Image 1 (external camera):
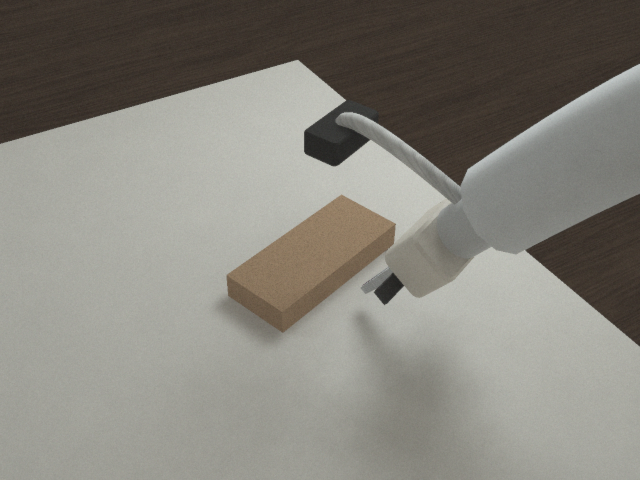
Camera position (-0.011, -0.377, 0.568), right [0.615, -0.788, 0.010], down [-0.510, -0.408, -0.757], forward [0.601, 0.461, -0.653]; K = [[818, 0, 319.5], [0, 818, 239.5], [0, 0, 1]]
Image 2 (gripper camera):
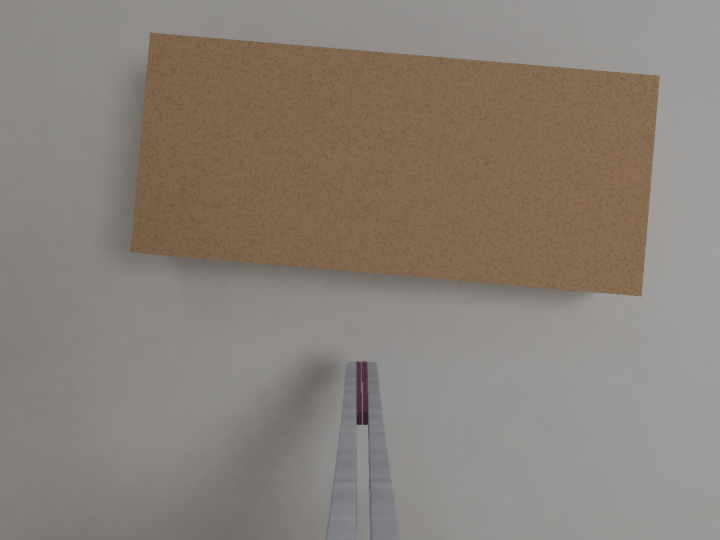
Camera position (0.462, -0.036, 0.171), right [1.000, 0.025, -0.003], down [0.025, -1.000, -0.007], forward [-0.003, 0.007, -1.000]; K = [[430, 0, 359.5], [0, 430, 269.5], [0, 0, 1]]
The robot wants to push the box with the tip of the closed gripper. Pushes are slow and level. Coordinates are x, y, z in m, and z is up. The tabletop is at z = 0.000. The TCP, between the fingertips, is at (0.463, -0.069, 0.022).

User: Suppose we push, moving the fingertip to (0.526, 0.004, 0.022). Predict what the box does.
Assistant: It slides, and turns counterclockwise by about 25° (seen from above).
